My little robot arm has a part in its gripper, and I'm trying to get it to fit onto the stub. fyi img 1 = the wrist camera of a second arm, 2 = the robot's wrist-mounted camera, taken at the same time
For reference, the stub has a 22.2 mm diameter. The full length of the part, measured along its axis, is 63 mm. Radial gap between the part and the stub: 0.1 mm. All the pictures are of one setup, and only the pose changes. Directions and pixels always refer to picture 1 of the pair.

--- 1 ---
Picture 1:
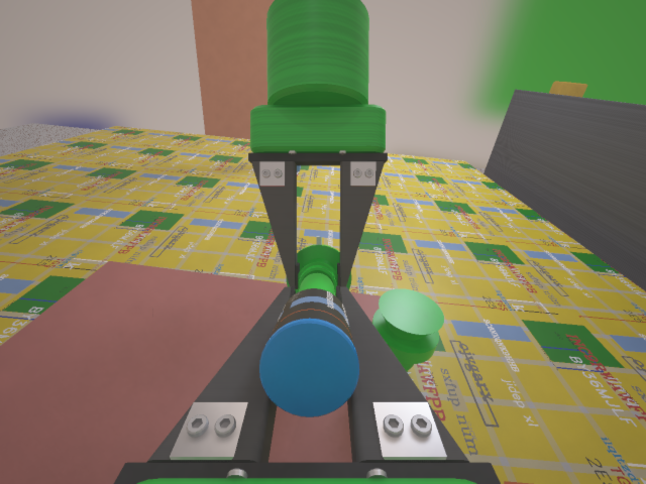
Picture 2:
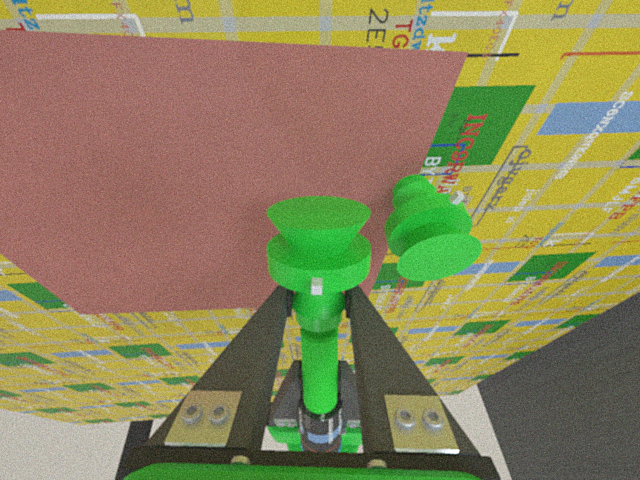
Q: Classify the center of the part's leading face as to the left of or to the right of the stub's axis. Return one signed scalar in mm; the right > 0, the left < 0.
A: 0.0
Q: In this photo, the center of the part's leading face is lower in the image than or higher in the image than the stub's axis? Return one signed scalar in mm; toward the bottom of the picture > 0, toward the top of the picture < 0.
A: -0.1

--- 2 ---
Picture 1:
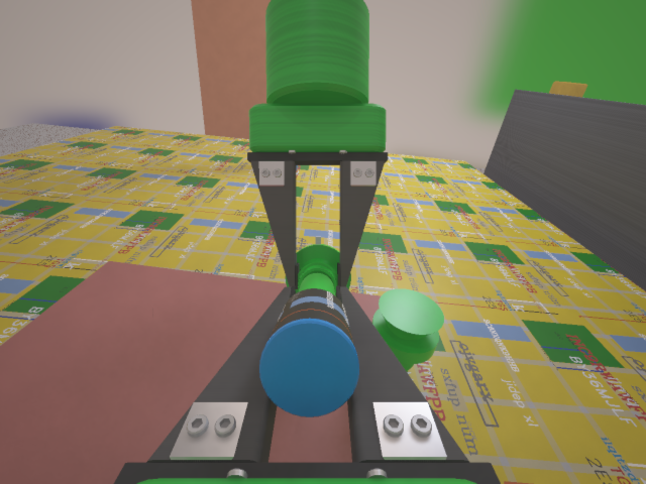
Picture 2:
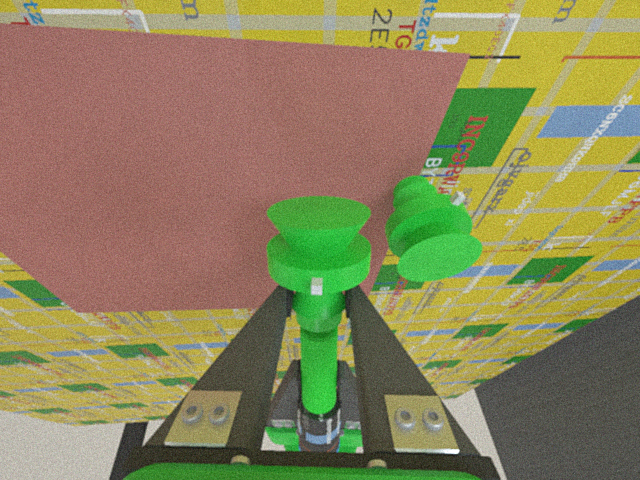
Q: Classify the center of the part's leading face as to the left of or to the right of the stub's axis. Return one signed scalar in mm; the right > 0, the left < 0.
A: 0.0
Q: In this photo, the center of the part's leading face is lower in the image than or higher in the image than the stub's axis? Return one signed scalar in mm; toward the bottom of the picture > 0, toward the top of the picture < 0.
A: 0.0

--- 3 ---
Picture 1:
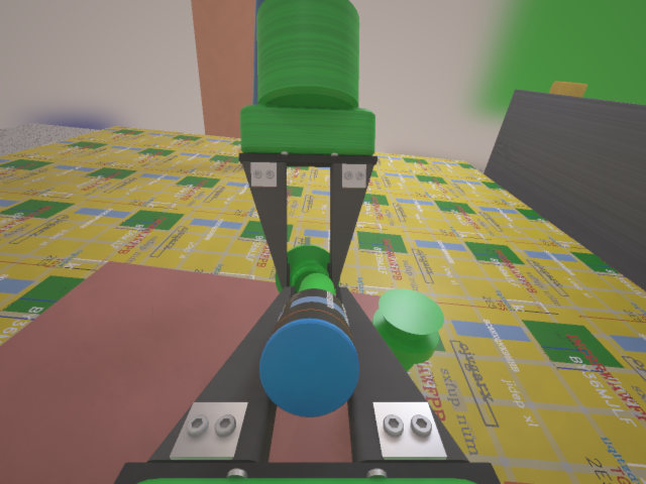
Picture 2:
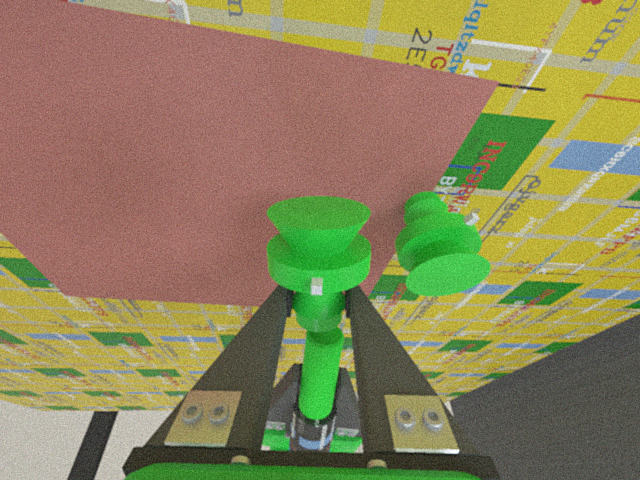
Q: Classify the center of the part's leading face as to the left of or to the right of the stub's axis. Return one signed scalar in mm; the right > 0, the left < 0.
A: -4.8
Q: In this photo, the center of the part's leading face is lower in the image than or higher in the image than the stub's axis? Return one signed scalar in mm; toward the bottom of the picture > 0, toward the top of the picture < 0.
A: 0.8

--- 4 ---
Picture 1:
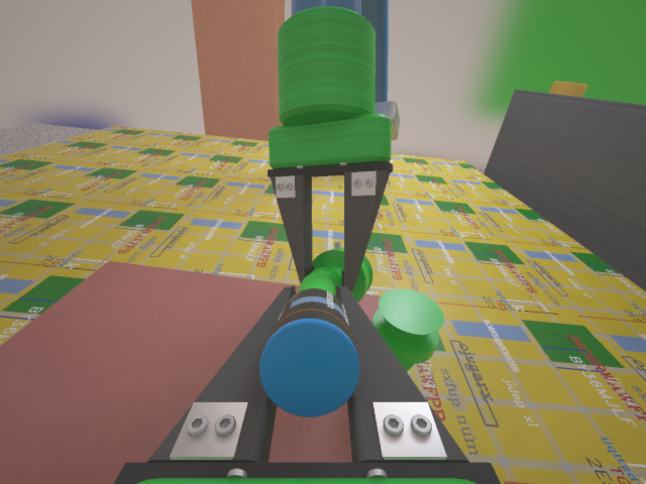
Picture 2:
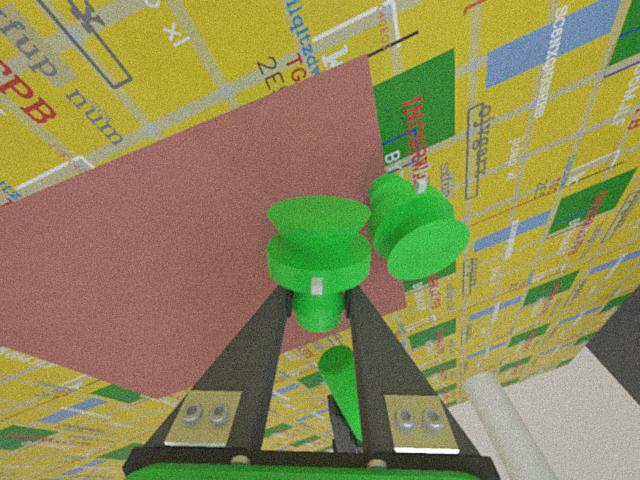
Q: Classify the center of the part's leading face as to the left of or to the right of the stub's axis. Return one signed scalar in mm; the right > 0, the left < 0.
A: 1.0
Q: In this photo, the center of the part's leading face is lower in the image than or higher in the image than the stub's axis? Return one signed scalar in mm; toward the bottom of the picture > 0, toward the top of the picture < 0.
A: 6.5
